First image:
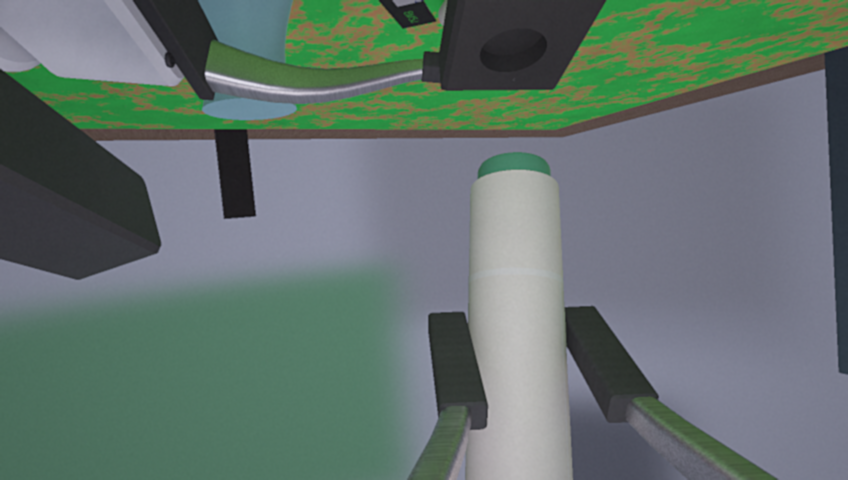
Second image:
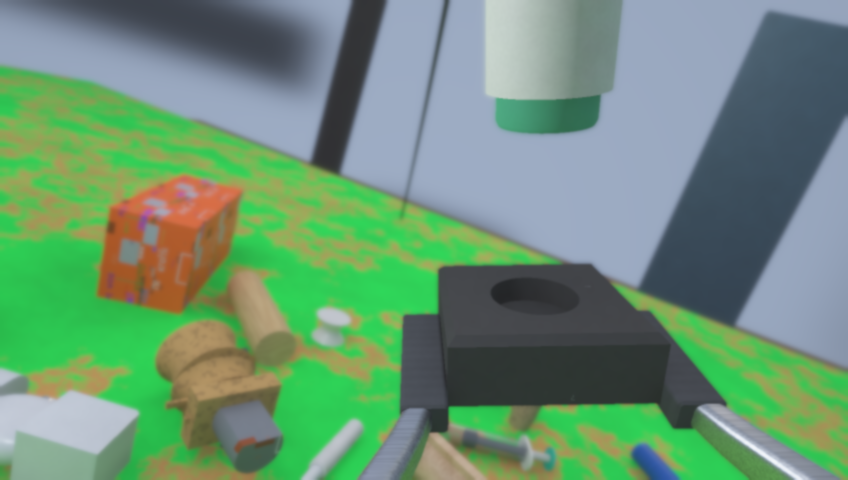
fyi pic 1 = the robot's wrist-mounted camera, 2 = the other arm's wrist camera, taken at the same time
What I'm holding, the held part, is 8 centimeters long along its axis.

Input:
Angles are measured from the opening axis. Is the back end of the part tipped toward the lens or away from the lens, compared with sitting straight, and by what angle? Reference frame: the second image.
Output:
Toward the lens, 6.4°

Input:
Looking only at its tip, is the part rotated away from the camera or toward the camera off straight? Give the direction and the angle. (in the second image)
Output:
Away from the camera, 6.4°

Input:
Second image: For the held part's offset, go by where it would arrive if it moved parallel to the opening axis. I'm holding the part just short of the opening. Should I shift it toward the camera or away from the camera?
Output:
I should shift it away from the camera.
